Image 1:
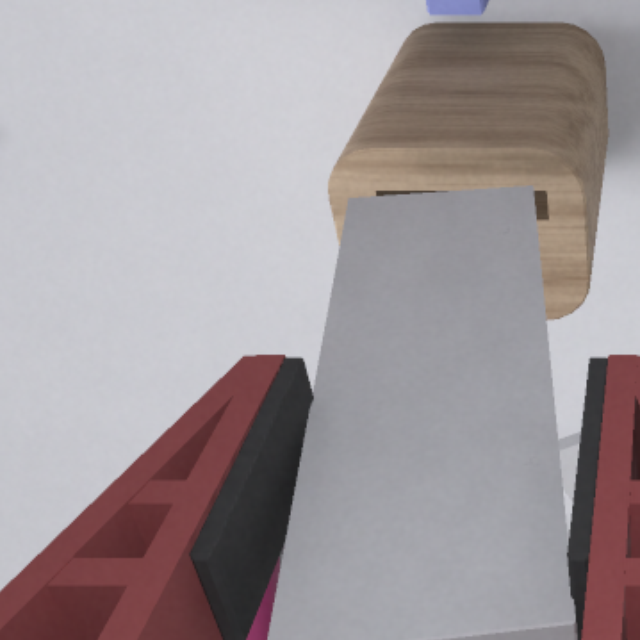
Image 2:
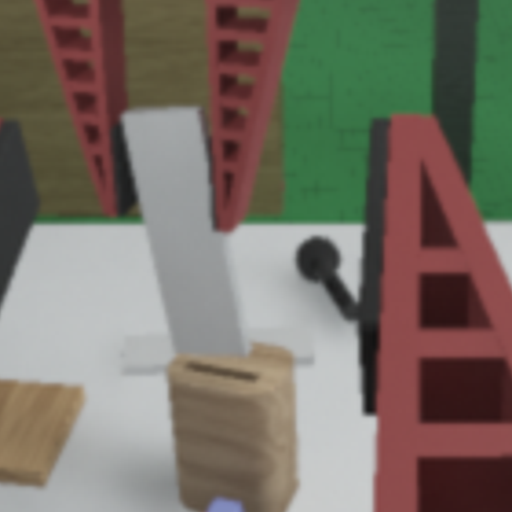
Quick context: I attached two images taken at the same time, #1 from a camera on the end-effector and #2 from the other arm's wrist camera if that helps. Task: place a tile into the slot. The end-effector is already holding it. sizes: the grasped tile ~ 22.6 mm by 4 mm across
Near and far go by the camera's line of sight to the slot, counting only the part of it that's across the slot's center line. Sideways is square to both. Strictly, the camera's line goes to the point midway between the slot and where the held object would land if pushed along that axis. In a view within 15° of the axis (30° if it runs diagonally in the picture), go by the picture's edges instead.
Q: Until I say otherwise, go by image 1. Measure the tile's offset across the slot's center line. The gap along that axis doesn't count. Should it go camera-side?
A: No.
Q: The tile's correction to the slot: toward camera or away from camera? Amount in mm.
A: Away from camera, 4.7 mm.
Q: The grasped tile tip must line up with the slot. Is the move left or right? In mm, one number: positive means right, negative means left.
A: 2.3
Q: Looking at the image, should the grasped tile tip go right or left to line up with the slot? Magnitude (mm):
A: 2.3 mm right
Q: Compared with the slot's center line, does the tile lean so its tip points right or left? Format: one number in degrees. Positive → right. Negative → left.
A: -8
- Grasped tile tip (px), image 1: (444, 205)
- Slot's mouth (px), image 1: (463, 205)
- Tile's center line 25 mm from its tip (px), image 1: (439, 315)
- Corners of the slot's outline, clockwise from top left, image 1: (375, 191), (546, 191), (549, 220), (381, 220)
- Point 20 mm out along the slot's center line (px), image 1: (437, 284)
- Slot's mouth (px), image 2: (221, 371)
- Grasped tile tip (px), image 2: (212, 352)
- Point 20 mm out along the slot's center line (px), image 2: (217, 311)
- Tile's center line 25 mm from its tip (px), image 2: (195, 272)
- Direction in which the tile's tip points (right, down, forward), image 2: [0.12, 0.93, 0.35]
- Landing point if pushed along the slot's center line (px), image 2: (215, 381)
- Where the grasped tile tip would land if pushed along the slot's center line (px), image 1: (456, 170)
